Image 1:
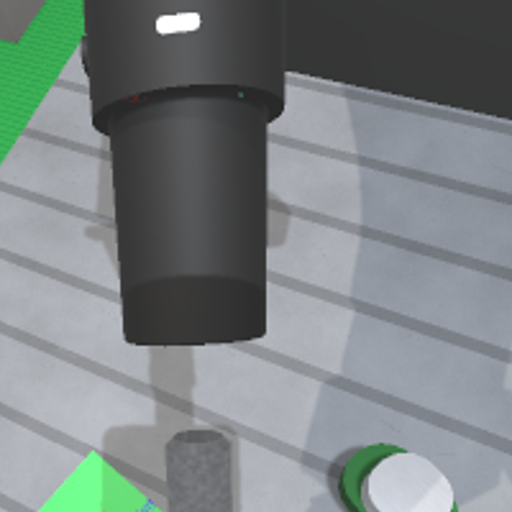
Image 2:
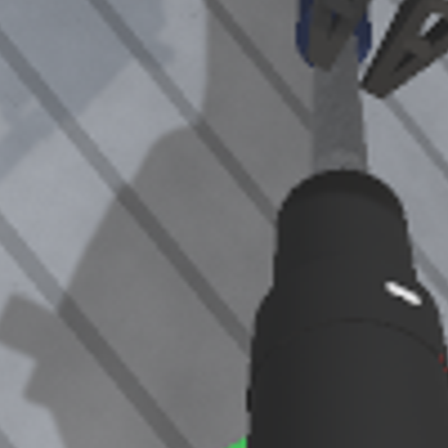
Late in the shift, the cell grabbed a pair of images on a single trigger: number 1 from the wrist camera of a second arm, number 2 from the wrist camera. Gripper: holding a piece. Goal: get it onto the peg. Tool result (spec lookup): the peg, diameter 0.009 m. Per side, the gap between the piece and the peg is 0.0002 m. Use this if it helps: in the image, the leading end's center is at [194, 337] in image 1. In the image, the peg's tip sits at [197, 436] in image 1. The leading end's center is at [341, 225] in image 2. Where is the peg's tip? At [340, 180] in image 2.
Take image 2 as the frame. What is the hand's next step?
It's lined up and straight, so slide it straight on.
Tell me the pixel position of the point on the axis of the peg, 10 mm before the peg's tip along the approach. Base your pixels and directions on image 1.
[195, 361]
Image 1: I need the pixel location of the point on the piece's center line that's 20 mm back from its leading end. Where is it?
[188, 166]
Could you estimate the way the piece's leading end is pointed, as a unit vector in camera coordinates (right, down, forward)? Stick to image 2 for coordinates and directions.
[0.00, -0.46, 0.89]
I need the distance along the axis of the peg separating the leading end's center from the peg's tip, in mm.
13.0
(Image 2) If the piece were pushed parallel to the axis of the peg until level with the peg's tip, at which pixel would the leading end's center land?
[339, 182]
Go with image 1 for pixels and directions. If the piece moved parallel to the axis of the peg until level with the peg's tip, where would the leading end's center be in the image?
[197, 435]
